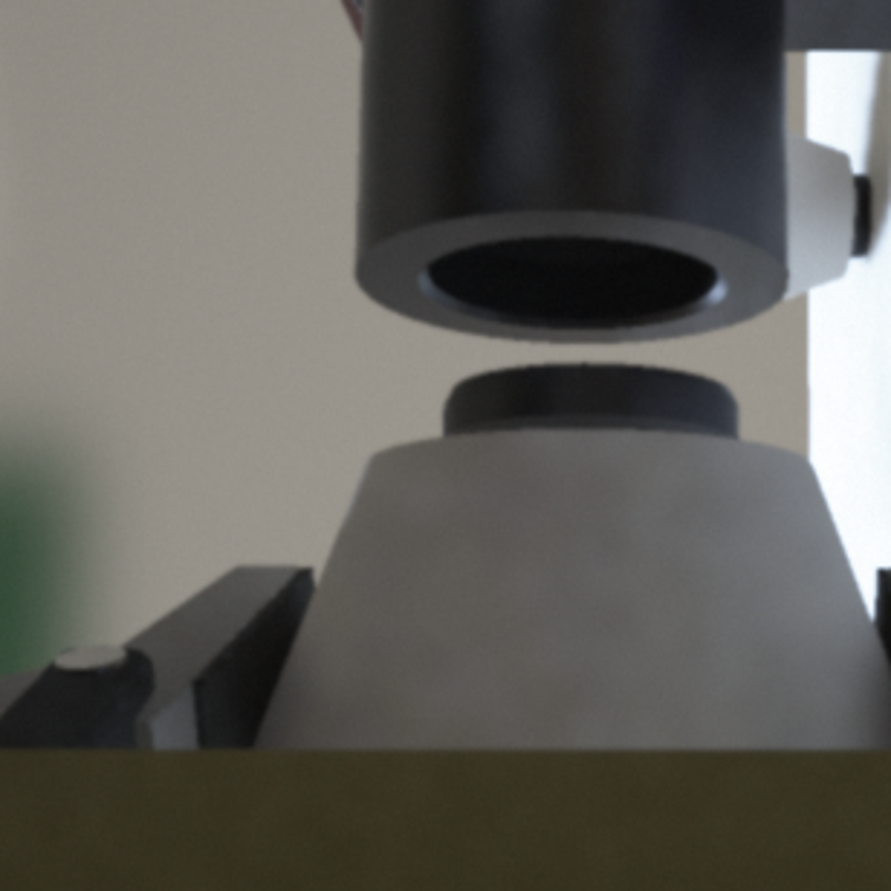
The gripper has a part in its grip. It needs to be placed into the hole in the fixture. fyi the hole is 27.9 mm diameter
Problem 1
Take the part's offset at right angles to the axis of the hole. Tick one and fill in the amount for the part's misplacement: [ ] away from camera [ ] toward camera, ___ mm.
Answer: Toward camera, 4.1 mm

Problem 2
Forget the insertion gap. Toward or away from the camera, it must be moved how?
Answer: Away from the camera

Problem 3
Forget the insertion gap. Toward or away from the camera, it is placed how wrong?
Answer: Too much toward the camera

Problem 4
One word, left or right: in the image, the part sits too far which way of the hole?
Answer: right

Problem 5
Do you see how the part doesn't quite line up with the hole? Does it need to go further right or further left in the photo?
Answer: It needs to go further left.

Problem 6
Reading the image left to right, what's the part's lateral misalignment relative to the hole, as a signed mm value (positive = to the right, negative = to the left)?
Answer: +1.8 mm
